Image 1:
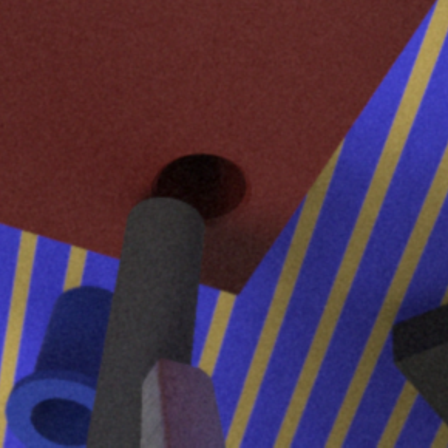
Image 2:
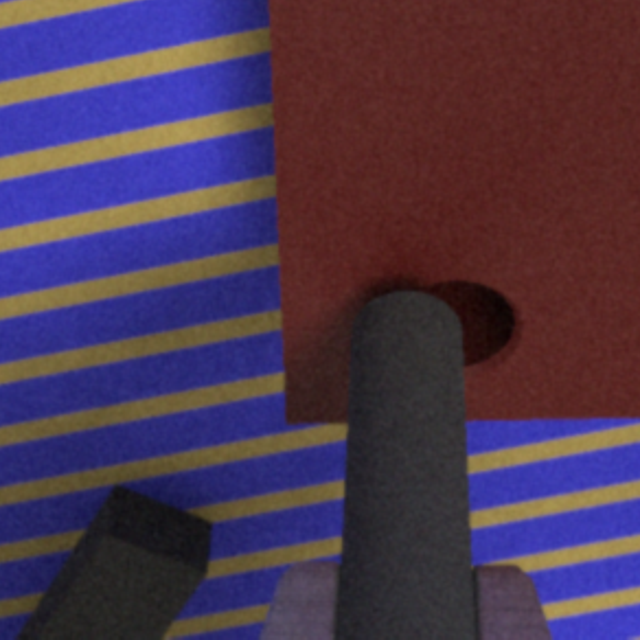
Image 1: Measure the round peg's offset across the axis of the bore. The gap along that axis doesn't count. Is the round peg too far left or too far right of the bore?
left
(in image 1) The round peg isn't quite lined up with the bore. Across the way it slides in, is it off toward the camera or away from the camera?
away
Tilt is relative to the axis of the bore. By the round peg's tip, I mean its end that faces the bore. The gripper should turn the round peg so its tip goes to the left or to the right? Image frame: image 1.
So the tip goes to the left.
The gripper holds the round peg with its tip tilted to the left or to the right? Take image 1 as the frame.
The tip is tilted to the right.
